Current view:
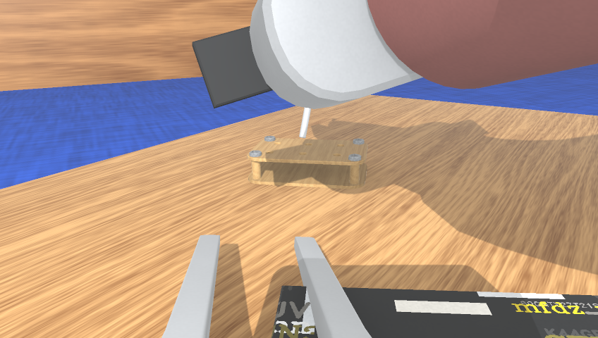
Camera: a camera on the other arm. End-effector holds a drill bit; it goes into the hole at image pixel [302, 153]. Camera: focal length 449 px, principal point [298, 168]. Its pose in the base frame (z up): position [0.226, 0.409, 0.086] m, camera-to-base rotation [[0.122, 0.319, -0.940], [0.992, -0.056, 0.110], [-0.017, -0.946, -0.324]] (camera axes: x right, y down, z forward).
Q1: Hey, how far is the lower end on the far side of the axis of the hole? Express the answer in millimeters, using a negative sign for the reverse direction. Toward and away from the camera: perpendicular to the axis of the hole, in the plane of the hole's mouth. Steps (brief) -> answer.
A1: Lower end at [302, 137], hole at [302, 153]
Gap along the axis ≈ 7.0 mm
Pushed straight in, it lands at [302, 149]
Its miss has a component of 3.9 px to the far side
Scale that way ≈ 0.52 px/mm
Offset = 3.9 / 0.52 = 7.5 mm
Answer: 7.5

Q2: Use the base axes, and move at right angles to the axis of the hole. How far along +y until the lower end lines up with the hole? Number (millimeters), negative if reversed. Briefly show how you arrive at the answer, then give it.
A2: Move right ≈ 0.2 mm, along [0.13, 0.99, 0.00]
Move to the far side ≈ -7.4 mm, along [-0.99, 0.13, 0.00]
y: 0.2 × 0.99 + -7.4 × 0.13 = -0.8 mm
Answer: -0.8

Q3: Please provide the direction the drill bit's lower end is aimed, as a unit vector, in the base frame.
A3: [0.20, -0.22, -0.95]

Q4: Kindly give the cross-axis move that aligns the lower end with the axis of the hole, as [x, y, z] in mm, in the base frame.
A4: [7.4, -0.7, 0.0]

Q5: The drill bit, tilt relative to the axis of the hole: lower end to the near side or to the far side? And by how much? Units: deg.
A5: Hard to tell from this view: probably between 27° to the near side and 2° to the far side. I'd look again from closer, or from another side.

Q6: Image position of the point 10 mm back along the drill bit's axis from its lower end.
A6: [305, 119]

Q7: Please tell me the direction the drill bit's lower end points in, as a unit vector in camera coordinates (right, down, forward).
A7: [-0.18, 0.98, 0.10]

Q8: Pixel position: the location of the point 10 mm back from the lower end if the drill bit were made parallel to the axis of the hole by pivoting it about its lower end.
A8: [302, 120]
